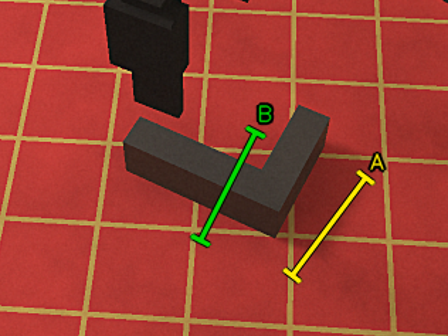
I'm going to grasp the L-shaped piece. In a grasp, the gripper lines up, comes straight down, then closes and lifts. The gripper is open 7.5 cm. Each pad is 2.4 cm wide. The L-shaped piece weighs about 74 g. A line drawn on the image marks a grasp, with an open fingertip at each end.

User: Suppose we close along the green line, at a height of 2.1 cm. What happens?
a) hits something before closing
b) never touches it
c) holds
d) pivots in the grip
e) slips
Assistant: c
